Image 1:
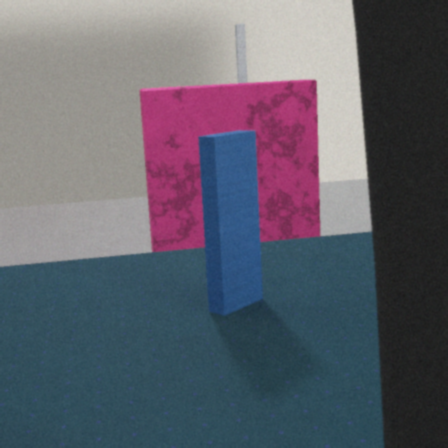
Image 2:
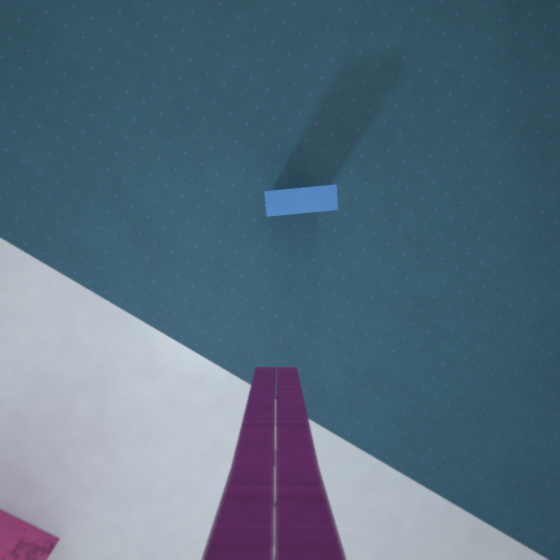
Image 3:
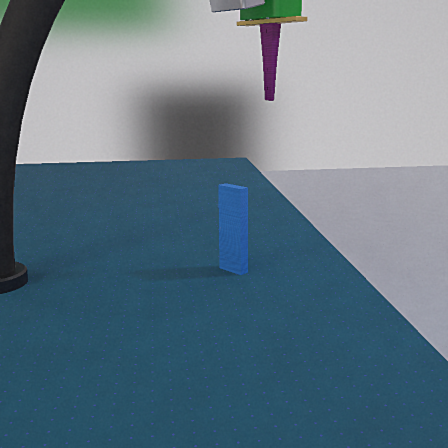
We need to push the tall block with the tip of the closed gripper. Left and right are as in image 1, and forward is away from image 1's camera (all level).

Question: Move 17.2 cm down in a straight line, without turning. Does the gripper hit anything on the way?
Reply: No.
